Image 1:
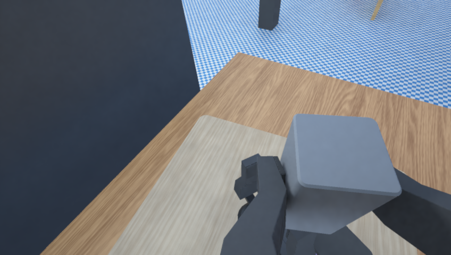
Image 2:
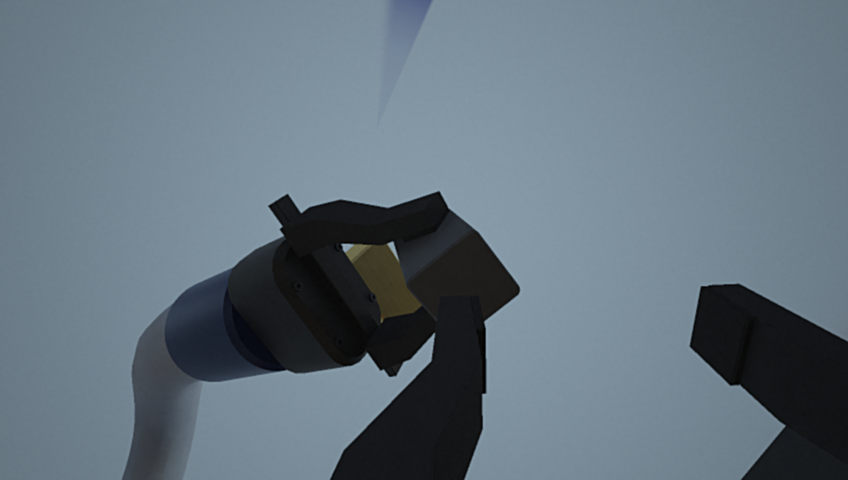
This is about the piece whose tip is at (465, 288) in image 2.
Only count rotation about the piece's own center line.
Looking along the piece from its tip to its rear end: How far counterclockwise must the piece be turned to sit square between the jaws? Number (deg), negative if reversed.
-8.4
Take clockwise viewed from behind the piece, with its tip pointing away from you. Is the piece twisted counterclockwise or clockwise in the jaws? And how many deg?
8.4° clockwise
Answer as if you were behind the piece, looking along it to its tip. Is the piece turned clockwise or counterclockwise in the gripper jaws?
Clockwise
